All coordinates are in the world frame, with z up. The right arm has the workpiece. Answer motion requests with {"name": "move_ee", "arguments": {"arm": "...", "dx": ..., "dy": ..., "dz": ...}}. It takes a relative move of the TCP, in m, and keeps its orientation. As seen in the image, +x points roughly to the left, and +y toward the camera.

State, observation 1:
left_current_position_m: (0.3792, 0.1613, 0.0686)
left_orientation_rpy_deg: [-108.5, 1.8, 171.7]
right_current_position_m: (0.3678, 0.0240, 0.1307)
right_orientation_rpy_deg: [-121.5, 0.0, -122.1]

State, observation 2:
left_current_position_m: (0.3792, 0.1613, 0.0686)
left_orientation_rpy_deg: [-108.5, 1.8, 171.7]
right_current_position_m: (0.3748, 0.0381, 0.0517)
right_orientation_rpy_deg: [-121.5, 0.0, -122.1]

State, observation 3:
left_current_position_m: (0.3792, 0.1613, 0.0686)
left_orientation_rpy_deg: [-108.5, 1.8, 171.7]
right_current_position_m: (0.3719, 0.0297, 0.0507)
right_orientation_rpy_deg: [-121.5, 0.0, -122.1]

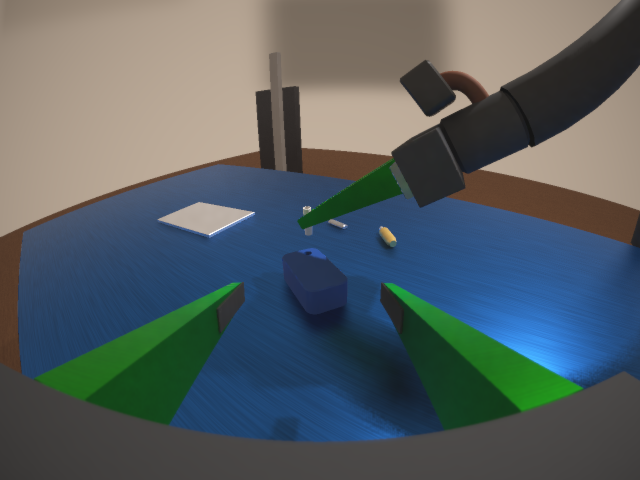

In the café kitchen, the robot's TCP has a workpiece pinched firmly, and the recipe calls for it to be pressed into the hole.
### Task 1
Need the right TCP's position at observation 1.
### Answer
(0.3678, 0.0240, 0.1307)
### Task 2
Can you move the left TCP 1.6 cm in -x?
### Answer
{"name": "move_ee", "arguments": {"arm": "left", "dx": -0.0160, "dy": 0.0000, "dz": 0.0000}}
